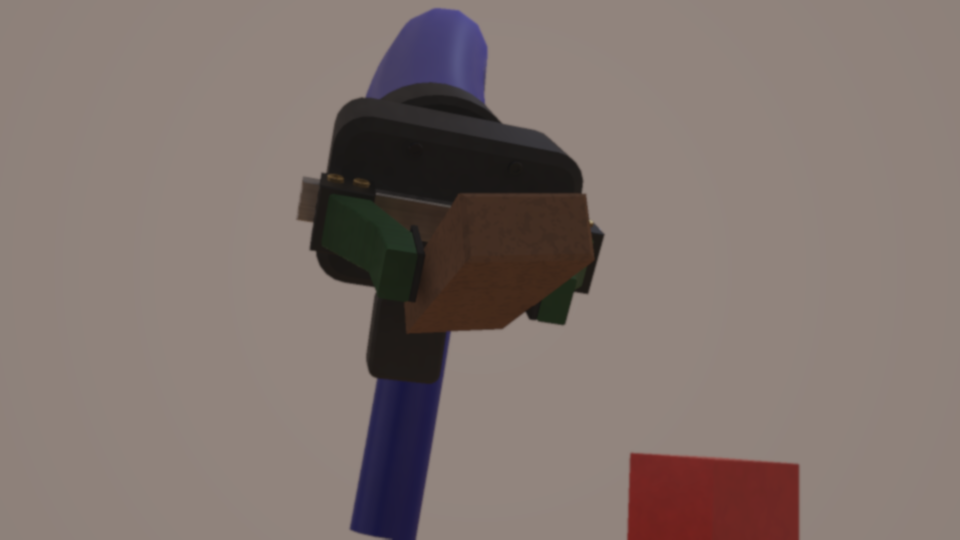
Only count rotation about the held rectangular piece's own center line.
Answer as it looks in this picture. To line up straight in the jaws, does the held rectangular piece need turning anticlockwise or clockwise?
Clockwise
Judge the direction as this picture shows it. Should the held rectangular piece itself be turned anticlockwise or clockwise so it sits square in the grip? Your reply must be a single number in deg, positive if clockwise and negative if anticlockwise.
+11
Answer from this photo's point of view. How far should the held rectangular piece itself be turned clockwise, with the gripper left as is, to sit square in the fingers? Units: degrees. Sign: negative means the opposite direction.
+11
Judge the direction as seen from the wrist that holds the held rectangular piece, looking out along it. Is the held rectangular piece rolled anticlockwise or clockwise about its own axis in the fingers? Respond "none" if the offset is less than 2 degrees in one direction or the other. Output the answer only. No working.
Clockwise
